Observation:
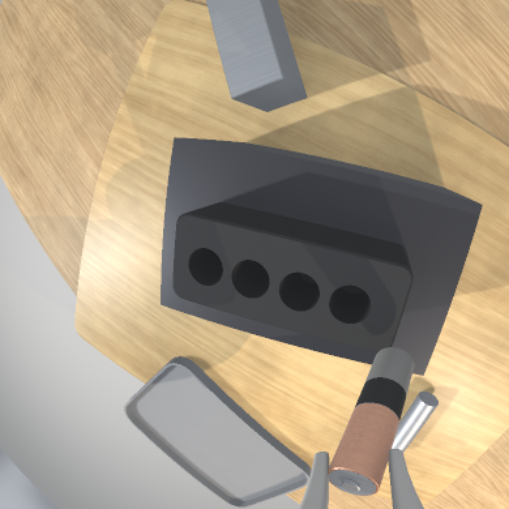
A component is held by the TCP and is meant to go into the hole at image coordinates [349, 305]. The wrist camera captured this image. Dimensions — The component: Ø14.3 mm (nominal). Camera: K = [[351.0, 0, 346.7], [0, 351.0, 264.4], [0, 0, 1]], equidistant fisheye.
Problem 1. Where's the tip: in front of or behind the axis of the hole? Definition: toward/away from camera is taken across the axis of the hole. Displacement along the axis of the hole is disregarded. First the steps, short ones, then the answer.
Tip at (394, 362), hole at (349, 305)
Gap along the axis ≈ 10.1 mm
Pushed straight in, it lands at (393, 347)
Its miss has a component of 40.8 px away from the viewer
Scale that way ≈ 2.4 px/mm
Offset = 40.8 / 2.4 = 17.0 mm
Answer: behind
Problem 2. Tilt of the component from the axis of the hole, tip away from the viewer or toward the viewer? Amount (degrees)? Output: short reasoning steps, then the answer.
If it were straight, the component would be seen about 33° from end-on
It's seen about 43° from end-on
Its tail end leans 43 - 33 = 10° away from the viewer, so its tip points toward the viewer
Answer: toward, 10°
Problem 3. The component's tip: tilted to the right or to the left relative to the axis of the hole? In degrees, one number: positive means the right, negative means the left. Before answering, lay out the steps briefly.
Tip at (394, 362)
50 mm back along its center line: (351, 483)
If it were straight, that would be at (399, 471)
The difference has a component of 45.2 px to the left
At about 4.05 px/mm, that's 45.2 / 4.05 = 11.2 mm
Its tail end leans asin(11.2 / 50) = 13° that way, so its tip points to the right
Answer: 13
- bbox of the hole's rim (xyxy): [329, 285, 370, 323]
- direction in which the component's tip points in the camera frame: [0.31, -0.43, 0.85]
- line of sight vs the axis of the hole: 24°
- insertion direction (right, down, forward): [0.09, -0.29, 0.95]
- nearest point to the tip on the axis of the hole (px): (347, 317)
